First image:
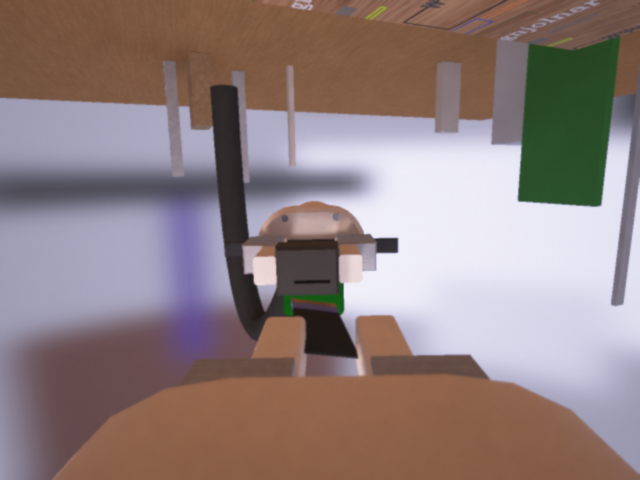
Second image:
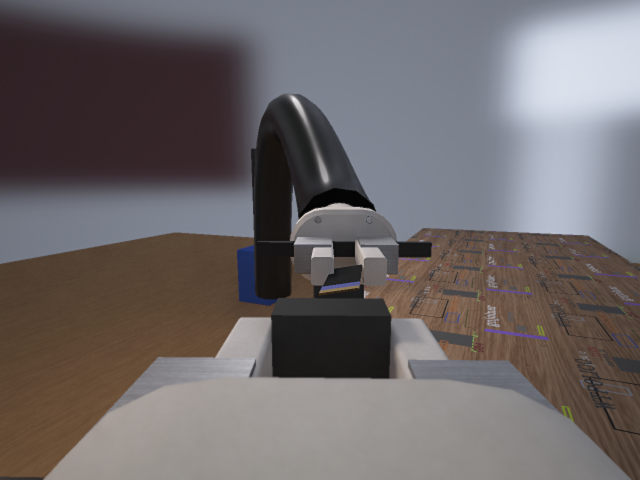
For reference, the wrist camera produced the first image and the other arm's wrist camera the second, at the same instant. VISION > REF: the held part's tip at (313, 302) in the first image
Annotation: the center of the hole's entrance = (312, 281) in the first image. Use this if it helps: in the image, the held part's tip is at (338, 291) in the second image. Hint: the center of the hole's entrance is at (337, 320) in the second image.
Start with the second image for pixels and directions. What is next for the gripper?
Tilt the held part's tail end 7° left, pivoting on its tip. Turn it 11° counterclockwise, as seen from its tail end. Shift the held part 1.2 mm left and 4.3 mm toward the camera. Then push it straight in.
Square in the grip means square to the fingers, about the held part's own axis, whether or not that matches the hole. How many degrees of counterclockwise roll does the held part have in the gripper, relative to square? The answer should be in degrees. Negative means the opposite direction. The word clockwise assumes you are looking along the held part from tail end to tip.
-11
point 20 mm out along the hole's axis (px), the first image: (311, 294)
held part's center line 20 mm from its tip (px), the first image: (319, 321)
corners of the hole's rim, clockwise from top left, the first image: (294, 280), (329, 279), (330, 282), (294, 283)
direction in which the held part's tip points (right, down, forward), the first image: [-0.12, -0.17, 0.98]
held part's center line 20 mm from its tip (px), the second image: (342, 279)
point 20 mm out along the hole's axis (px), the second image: (336, 299)
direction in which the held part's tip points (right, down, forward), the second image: [-0.15, 0.17, -0.98]
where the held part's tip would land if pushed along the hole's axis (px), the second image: (342, 333)
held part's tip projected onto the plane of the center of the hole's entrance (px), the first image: (315, 273)
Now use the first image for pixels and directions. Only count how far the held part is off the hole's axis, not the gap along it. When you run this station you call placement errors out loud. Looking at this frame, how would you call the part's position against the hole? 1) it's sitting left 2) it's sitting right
2
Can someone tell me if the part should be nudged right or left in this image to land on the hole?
It should be nudged left.
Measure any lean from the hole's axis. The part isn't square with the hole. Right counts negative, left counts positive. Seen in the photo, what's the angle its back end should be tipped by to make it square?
7°
